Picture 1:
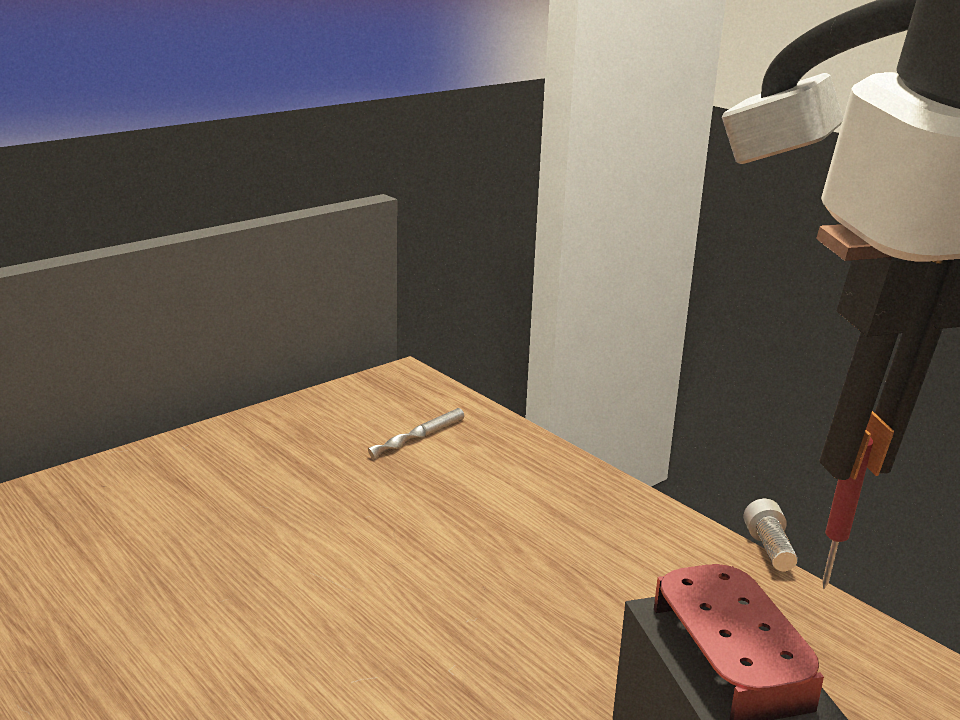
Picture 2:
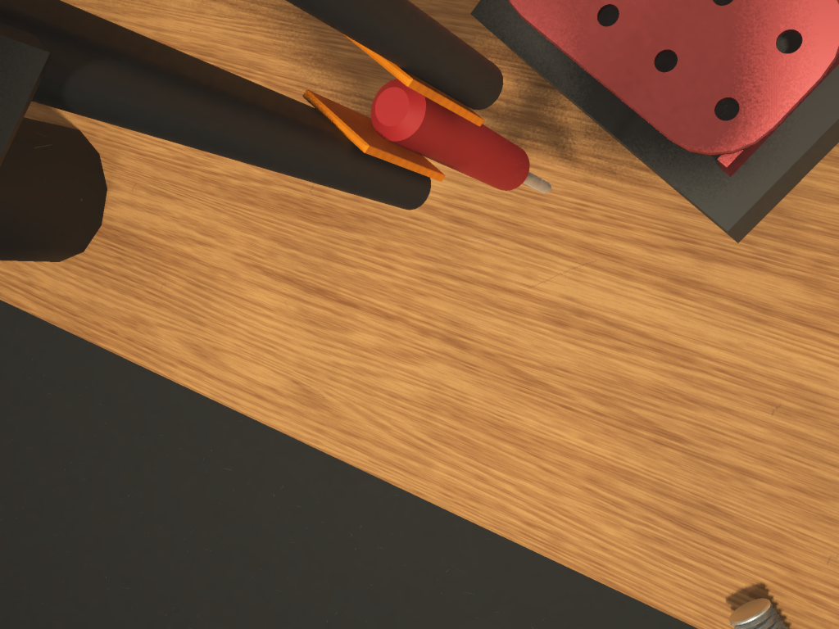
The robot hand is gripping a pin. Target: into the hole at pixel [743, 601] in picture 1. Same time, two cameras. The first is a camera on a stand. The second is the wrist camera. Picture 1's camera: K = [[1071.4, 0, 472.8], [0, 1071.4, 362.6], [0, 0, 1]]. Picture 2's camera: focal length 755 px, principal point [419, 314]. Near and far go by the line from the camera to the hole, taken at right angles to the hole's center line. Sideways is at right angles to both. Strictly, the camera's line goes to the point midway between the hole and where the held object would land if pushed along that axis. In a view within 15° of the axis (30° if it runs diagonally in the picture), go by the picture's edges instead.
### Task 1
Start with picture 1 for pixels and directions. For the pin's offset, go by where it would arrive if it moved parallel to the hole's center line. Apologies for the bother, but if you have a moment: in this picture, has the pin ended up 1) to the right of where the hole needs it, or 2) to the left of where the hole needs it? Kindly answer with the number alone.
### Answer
1

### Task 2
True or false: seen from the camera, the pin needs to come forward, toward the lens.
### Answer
True

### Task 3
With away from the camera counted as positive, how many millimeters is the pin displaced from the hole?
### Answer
23.8 mm

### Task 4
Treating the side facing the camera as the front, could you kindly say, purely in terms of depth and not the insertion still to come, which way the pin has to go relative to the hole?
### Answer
Toward the front

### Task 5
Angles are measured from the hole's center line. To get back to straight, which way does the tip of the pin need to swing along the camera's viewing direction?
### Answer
Toward the camera

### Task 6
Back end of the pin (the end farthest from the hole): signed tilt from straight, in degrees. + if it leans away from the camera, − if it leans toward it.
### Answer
-3.5°

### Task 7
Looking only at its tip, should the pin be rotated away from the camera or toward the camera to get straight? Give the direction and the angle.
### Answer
Toward the camera, 3.5°

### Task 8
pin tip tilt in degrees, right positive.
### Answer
-1.7

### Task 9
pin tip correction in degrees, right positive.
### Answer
1.7
